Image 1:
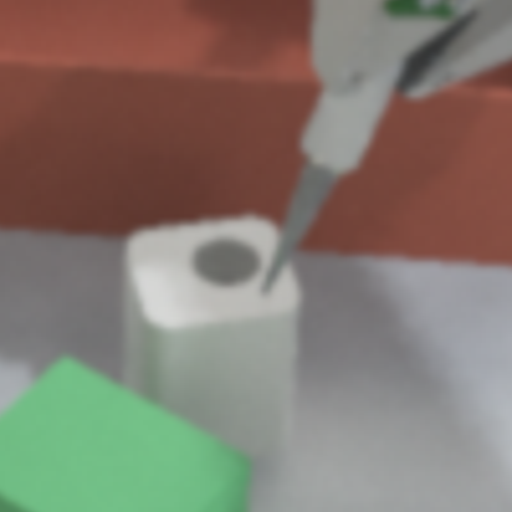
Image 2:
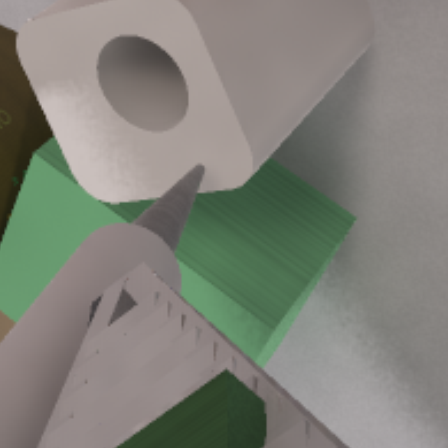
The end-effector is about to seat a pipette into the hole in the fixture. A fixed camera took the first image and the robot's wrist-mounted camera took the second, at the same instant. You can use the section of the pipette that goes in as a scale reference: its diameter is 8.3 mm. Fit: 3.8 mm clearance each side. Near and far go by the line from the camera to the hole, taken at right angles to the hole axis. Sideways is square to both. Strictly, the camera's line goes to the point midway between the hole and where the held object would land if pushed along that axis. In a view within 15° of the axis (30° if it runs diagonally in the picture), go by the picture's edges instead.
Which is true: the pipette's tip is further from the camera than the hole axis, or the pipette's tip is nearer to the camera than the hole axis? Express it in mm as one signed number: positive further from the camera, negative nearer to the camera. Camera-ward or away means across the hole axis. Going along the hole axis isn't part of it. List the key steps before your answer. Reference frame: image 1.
Image 1: tip at (264, 292), hole at (226, 262)
Image 2: tip at (199, 169), hole at (141, 84)
Let g be the gap along the axis, d the offset away from image 1's camera, and s the offset to the right in image 1
s ≈ 8.9 mm
In image 1 it looks -6.4 mm out along the axis: 0.74 g + 0.68 d - 0.01 s = -6.4
In image 2 it looks 1.6 mm out along the axis: 0.7 g - 0.43 d - 0.57 s = 1.6
Solving: g = 2.3 mm, d = -11.8 mm
=> -11.8
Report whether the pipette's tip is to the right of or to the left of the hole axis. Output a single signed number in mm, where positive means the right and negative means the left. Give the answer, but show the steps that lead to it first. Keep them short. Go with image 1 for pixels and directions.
Tip at (264, 292), hole at (226, 262)
Gap along the axis ≈ 2.3 mm
Pushed straight in, it lands at (264, 300)
Its miss has a component of 39.8 px to the right
Scale that way ≈ 4.48 px/mm
Offset = 39.8 / 4.48 = 8.9 mm
=> 8.9
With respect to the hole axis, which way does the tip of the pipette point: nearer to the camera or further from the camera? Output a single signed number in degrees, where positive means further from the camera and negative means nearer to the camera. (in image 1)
-13
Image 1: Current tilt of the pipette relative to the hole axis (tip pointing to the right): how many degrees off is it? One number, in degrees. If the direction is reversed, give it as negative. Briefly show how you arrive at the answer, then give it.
Tip at (264, 292)
50 mm back along its center line: (350, 106)
If it were straight, that would be at (274, 120)
The difference has a component of 76.0 px to the right
At about 4.71 px/mm, that's 76.0 / 4.71 = 16.1 mm
Its back end leans asin(16.1 / 50) = 19° that way, so its tip points to the left
=> -19
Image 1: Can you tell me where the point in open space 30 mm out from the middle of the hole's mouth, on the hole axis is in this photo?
(231, 161)
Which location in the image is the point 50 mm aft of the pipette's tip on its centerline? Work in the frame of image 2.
(95, 323)
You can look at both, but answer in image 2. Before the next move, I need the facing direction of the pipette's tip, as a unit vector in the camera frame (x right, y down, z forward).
[0.22, -0.16, 0.96]
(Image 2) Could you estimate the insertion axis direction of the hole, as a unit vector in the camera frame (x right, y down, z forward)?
[0.50, -0.38, 0.78]
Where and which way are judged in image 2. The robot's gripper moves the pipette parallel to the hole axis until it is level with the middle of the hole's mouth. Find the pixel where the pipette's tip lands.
(207, 161)
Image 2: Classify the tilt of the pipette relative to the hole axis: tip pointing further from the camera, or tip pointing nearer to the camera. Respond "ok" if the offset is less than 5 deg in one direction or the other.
Further
